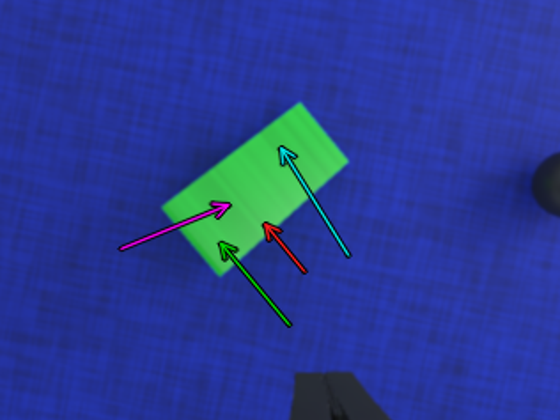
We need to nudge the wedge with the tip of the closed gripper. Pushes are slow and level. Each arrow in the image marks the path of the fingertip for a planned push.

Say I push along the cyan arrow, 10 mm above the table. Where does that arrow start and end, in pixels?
From (348, 255) to (281, 148)

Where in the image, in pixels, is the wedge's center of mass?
(243, 199)

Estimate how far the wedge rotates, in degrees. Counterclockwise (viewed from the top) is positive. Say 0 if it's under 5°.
43
